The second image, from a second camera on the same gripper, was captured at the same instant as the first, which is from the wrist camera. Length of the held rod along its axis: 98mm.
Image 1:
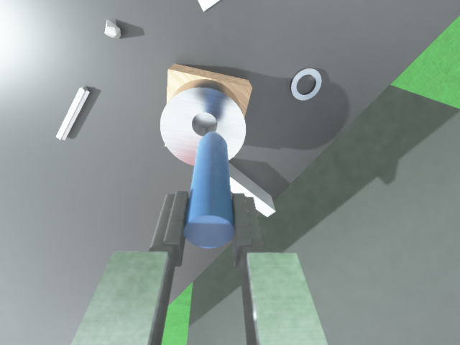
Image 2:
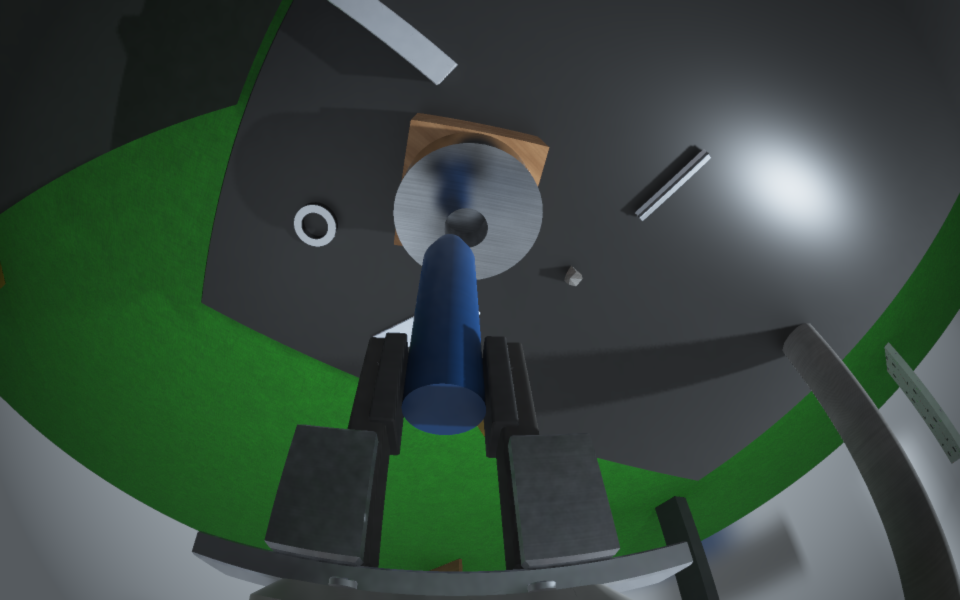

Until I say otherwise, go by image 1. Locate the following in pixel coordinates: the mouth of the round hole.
(204, 124)
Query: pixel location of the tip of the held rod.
(213, 139)
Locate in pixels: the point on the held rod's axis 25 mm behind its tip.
(212, 154)
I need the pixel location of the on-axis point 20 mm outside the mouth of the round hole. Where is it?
(203, 133)
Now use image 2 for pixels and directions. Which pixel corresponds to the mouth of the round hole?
(466, 228)
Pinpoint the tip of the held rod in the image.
(449, 247)
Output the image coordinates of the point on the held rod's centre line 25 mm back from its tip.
(448, 274)
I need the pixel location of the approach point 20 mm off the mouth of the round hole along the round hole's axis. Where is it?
(466, 244)
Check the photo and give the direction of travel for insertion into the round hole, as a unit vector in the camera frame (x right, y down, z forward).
[-0.05, -0.58, 0.82]
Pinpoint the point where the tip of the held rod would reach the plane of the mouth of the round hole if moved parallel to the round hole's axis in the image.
(450, 225)
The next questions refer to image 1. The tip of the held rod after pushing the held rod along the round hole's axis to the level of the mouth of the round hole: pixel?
(213, 126)
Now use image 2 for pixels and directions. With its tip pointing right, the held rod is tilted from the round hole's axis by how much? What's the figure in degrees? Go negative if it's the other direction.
0
